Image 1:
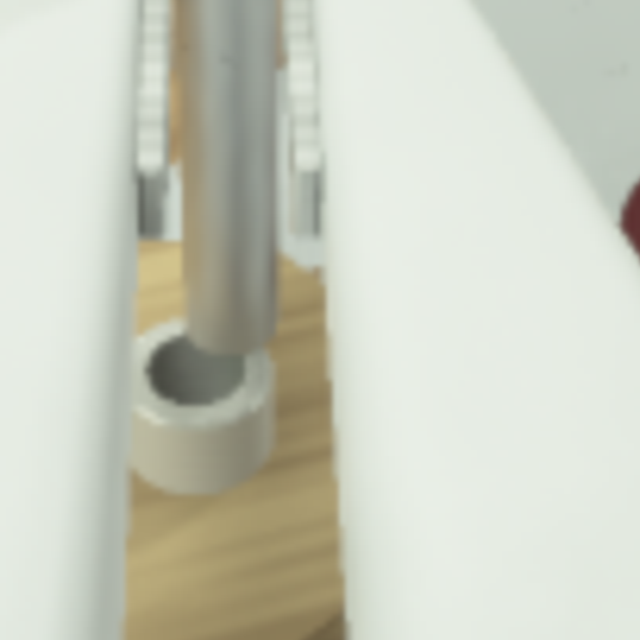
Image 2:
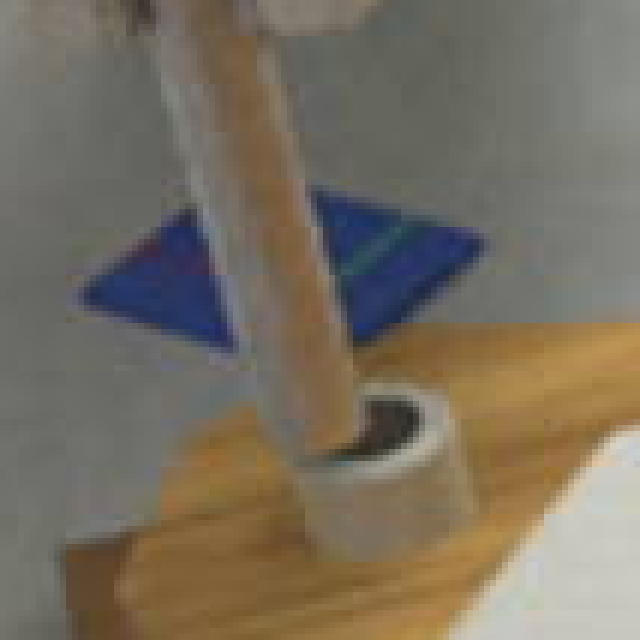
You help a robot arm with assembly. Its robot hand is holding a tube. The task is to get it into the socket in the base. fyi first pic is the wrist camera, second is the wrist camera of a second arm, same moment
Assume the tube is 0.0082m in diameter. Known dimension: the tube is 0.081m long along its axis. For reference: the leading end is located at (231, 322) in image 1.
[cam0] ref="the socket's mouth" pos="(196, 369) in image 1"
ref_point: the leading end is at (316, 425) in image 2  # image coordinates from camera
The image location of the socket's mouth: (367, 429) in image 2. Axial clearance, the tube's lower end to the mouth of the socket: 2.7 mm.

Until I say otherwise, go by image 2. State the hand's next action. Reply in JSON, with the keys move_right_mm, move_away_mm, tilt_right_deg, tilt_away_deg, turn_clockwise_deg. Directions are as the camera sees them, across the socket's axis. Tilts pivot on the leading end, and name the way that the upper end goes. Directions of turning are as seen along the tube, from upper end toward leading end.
{"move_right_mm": 3.8, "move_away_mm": 1.8, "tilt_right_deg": 0, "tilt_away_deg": 0, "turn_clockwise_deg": 0}
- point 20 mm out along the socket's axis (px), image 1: (191, 194)
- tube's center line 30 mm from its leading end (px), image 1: (227, 47)
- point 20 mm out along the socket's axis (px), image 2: (311, 222)
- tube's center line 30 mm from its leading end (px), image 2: (226, 105)
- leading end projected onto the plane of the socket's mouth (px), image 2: (323, 453)
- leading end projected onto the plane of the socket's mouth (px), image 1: (231, 344)
